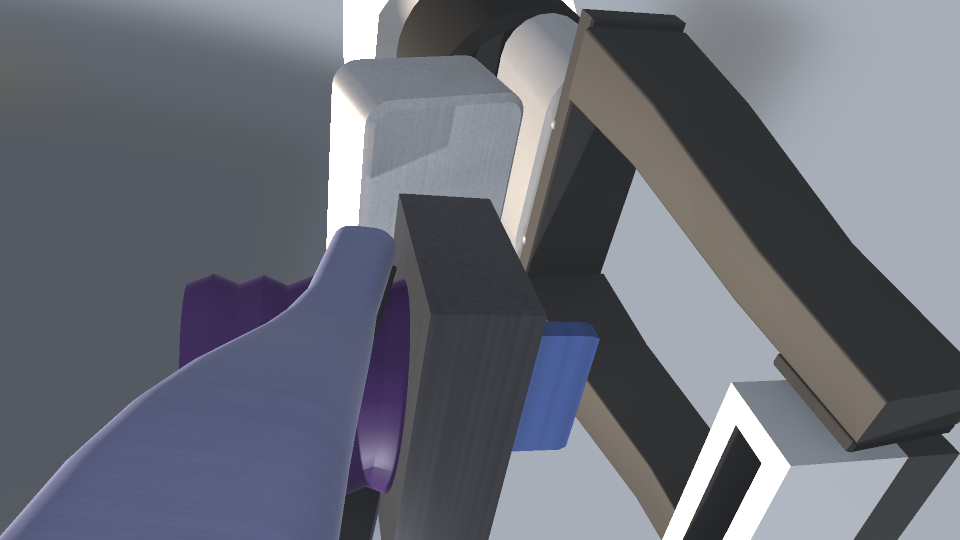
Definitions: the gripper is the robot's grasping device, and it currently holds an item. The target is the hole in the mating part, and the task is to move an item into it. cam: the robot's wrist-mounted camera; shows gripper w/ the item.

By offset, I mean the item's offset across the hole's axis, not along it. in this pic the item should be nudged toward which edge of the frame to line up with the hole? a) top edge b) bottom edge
b

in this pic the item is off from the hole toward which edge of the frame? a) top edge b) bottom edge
a

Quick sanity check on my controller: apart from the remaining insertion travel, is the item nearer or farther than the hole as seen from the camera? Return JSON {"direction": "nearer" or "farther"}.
{"direction": "farther"}

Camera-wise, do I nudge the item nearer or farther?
nearer

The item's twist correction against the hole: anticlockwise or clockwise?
The twist correction is clockwise.

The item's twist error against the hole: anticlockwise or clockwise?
The twist error is anticlockwise.

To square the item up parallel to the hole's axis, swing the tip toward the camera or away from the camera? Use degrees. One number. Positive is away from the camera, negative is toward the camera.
-2

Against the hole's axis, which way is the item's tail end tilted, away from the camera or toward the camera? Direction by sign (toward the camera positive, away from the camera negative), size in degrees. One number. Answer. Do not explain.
2

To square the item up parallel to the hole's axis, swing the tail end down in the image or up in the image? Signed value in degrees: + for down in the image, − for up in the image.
1
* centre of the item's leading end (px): [578, 388]
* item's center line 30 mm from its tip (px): [416, 390]
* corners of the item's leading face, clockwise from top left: [592, 325], [599, 339], [565, 446], [559, 431]
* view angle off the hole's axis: 59°
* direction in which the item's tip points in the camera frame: [0.96, 0.03, 0.27]
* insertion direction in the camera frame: [0.97, 0.00, 0.25]
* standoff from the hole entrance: 13 mm
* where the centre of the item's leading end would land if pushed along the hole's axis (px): [645, 385]
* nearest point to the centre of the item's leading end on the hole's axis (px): [636, 518]
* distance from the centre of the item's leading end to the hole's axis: 28 mm
